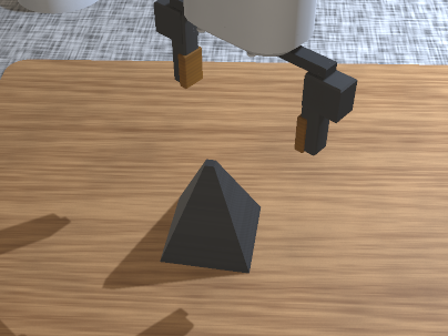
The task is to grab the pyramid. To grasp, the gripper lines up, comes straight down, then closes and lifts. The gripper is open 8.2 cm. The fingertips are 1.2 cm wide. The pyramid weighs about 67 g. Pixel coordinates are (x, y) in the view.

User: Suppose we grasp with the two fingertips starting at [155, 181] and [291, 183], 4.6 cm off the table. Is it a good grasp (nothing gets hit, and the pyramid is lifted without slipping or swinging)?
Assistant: Yes
